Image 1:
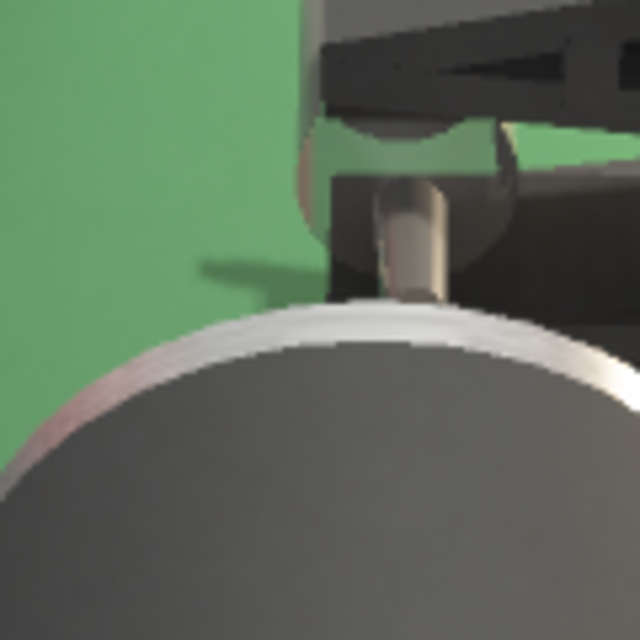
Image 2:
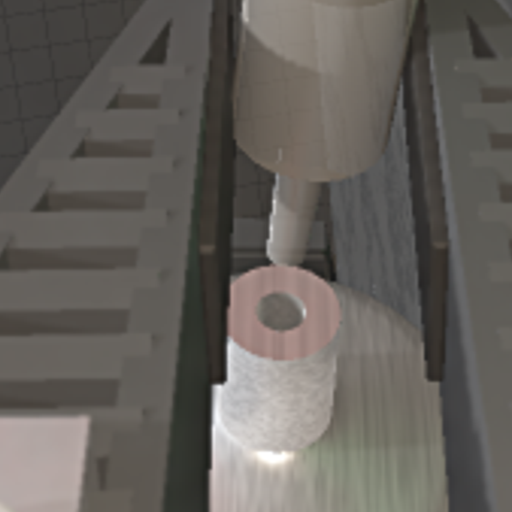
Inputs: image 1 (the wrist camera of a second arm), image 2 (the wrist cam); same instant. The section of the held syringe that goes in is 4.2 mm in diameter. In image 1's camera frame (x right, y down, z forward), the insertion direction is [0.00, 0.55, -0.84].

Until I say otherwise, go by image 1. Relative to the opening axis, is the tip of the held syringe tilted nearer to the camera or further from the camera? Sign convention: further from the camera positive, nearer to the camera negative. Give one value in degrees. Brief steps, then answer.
Tip at [414, 313]
20 mm back along its center line: [406, 146]
If it were straight, that would be at [410, 124]
The difference has a component of 21.5 px further from the camera
At about 13.96 px/mm, that's 21.5 / 13.96 = 1.5 mm
Its back end leans asin(1.5 / 20) = 4° that way, so its tip points nearer to the camera
Answer: -4
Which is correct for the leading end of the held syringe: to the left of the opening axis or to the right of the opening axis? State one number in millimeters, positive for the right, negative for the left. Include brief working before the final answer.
Tip at [414, 313], opening at [373, 425]
Gap along the axis ≈ 10.2 mm
Pushed straight in, it lands at [416, 427]
Its miss has a component of 43.5 px to the right
Scale that way ≈ 19.28 px/mm
Offset = 43.5 / 19.28 = 2.3 mm
Answer: +2.3
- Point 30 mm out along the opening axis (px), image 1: [373, 124]
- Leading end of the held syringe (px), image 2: [286, 253]
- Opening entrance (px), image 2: [280, 311]
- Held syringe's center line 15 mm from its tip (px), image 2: [308, 125]
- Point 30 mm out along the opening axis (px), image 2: [295, 62]
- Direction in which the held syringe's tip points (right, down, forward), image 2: [-0.12, 0.84, 0.53]
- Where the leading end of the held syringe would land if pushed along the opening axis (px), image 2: [281, 331]
